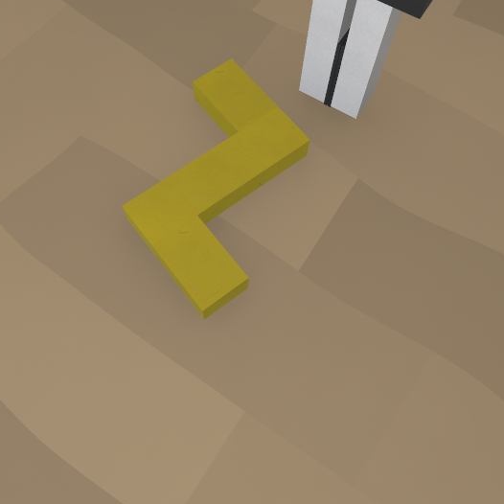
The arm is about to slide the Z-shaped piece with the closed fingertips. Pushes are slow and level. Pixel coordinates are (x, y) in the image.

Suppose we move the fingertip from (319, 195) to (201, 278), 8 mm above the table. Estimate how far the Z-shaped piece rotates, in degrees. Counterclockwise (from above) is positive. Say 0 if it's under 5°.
-15
